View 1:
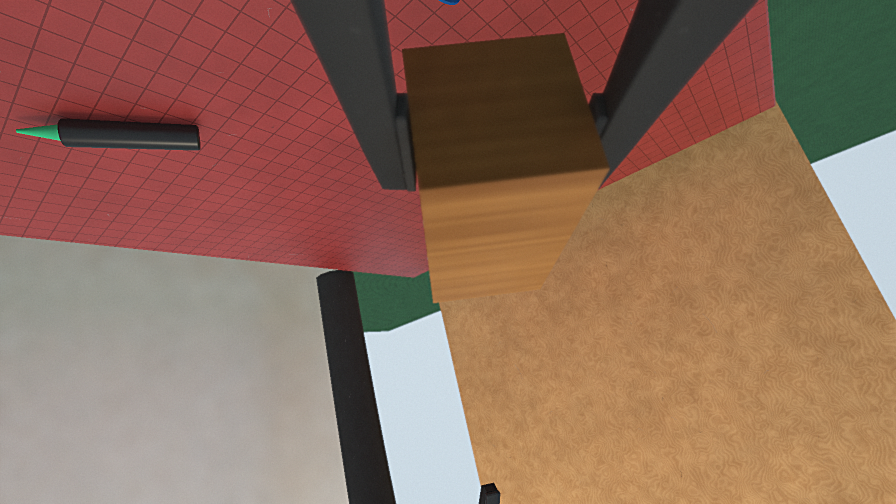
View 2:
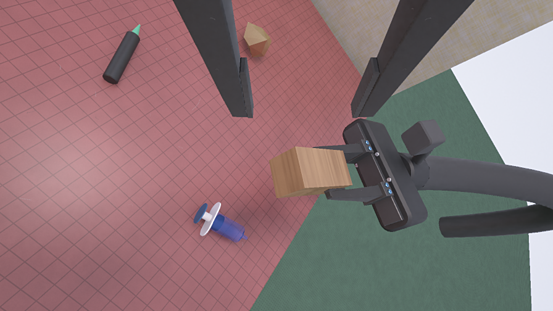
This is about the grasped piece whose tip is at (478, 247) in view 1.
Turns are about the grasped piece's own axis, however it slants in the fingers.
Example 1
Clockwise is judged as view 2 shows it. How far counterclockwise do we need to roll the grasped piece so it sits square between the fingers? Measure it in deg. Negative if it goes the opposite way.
8

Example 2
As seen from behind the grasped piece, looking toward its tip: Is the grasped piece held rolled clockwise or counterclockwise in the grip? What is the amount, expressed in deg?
counterclockwise, 8°

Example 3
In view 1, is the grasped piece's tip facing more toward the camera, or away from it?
away

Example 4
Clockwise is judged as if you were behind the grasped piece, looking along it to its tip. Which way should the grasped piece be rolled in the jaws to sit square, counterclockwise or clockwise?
clockwise

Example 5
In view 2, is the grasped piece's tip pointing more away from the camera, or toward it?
toward

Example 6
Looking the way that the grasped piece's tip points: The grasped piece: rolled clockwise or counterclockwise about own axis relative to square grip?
counterclockwise
